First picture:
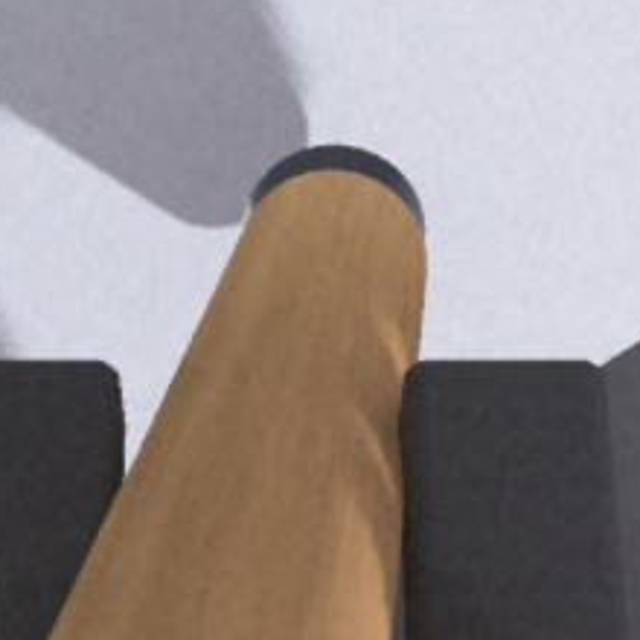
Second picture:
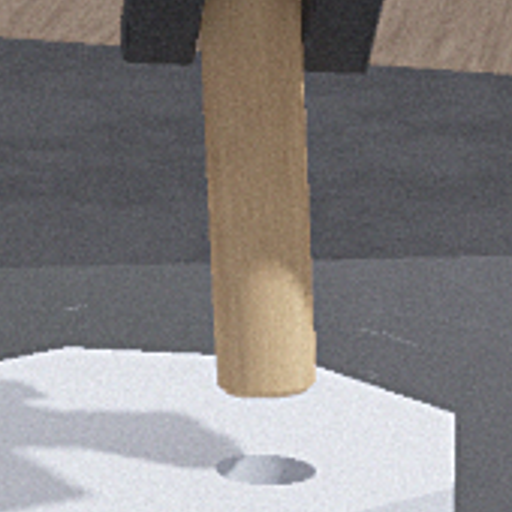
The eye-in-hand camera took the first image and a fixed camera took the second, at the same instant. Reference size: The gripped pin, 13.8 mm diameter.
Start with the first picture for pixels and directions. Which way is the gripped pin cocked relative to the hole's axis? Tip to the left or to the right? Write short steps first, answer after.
Tip at (333, 260)
50 mm back along its center line: (266, 500)
If it were straight, that would be at (333, 577)
The difference has a component of 67.0 px to the left
At about 19.82 px/mm, that's 67.0 / 19.82 = 3.4 mm
Its tail end leans asin(3.4 / 50) = 4° that way, so its tip points to the right
Final answer: Right
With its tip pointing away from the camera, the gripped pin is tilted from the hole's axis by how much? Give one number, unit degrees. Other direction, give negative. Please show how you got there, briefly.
If it were straight, the gripped pin would be seen about 19° from end-on
It's seen about 15° from end-on
Its tail end leans 19 - 15 = 4° nearer to the camera, so its tip points further from the camera
Final answer: +4
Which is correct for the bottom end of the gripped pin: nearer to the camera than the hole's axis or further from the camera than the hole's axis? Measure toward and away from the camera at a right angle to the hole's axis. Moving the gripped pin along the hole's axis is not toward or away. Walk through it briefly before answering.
The first picture: tip at (333, 260), hole at (333, 232)
The second picture: tip at (266, 390), hole at (265, 469)
Let g be the gap along the axis, d the offset away from the first picture's camera, and s the offset to the right in the first picture
s ≈ 0.0 mm
In the first picture it looks 2.0 mm out along the axis: 0.31 g + 0.95 d = 2.0
In the second picture it looks 11.1 mm out along the axis: 0.95 g - 0.3 d + 0.04 s = 11.1
Solving: g = 11.2 mm, d = -1.5 mm
Final answer: Nearer
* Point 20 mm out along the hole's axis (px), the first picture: (334, 322)
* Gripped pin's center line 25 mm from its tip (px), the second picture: (258, 213)
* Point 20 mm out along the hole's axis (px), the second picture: (270, 332)
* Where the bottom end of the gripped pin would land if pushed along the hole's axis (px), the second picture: (263, 466)
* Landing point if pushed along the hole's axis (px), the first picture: (333, 213)
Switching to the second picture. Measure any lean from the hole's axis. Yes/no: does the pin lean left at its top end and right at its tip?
yes
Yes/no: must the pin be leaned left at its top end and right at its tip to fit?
no
